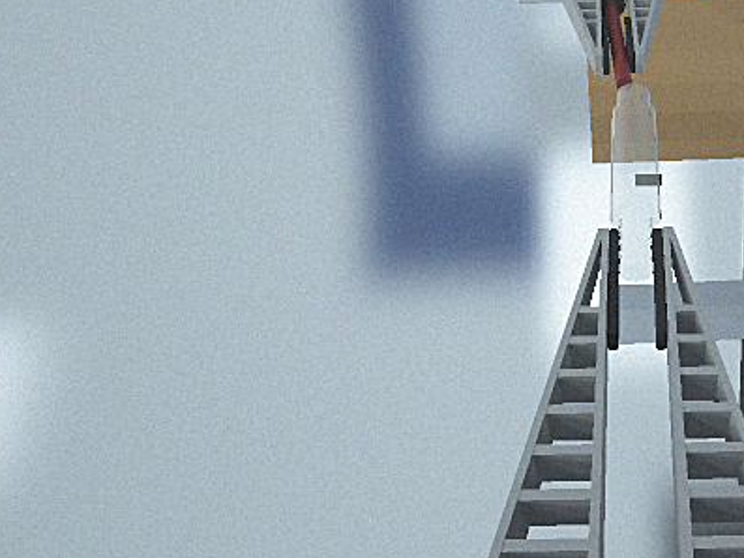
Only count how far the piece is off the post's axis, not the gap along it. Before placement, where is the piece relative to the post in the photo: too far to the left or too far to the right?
It's too far to the right.

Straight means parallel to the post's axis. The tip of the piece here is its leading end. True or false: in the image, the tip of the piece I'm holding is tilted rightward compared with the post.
True

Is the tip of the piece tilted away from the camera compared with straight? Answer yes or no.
no

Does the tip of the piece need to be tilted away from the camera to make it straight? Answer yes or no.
yes

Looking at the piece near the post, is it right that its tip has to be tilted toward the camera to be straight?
No
